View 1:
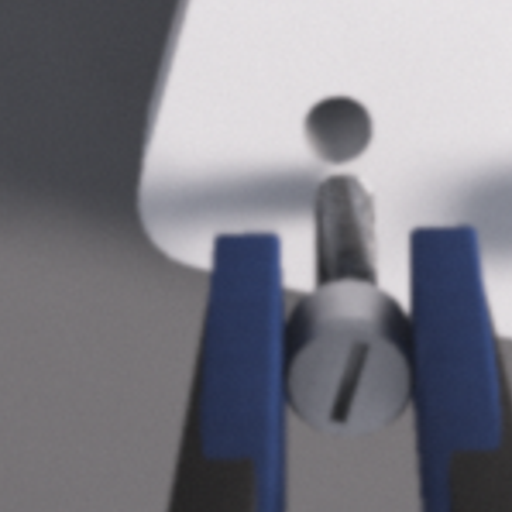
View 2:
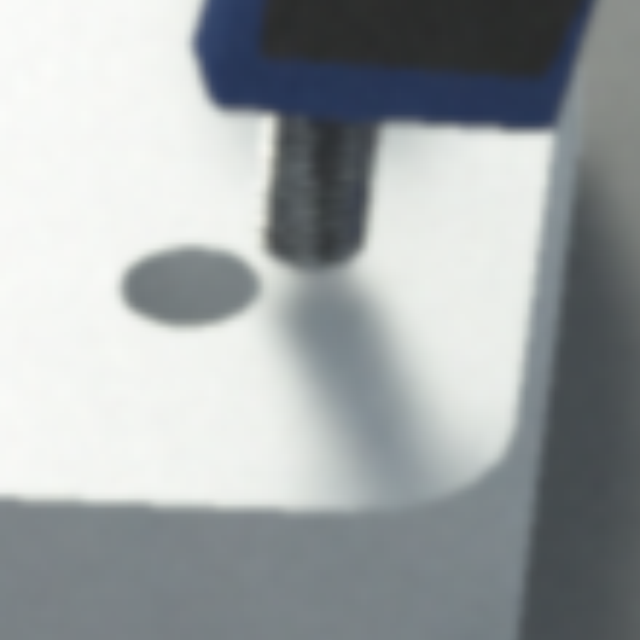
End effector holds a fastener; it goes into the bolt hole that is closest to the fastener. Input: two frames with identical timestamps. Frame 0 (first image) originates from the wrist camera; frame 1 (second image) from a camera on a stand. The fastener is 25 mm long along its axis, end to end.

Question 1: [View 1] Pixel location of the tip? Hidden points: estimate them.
[343, 198]
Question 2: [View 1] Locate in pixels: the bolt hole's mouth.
[337, 129]
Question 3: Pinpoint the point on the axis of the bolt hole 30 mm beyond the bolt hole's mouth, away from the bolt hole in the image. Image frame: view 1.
[364, 310]
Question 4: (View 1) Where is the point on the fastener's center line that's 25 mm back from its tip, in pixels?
[349, 382]
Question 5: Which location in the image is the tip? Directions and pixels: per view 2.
[310, 240]
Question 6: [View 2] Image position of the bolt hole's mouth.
[189, 286]
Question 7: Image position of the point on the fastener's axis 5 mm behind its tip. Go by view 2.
[319, 161]
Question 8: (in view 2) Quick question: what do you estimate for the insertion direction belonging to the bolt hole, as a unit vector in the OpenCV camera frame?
[-0.04, 0.87, 0.49]
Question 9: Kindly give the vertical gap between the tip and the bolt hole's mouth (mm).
1.7 mm
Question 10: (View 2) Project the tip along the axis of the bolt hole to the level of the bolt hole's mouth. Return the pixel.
[310, 267]
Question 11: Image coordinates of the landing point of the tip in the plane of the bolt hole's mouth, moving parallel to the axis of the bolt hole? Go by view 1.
[342, 189]
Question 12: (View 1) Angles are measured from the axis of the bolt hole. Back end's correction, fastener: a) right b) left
a
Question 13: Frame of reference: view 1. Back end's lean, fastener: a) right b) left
b
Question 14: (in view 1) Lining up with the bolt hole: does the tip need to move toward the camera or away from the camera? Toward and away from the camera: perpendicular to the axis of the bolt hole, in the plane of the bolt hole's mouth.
Toward
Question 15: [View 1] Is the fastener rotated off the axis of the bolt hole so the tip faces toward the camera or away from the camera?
Toward
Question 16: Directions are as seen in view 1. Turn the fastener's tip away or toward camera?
away
